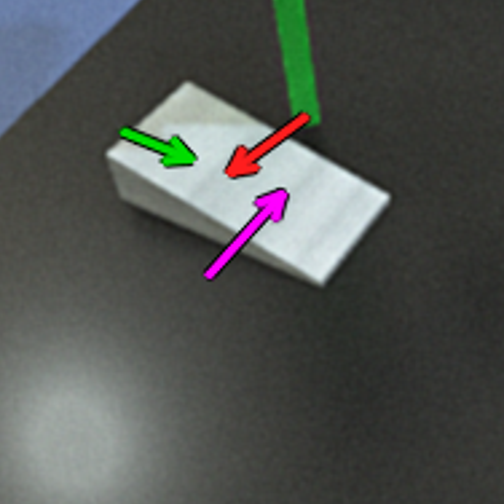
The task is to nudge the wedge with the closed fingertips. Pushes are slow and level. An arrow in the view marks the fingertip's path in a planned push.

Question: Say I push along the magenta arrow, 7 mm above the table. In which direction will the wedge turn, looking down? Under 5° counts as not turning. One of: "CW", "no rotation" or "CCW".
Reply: CCW
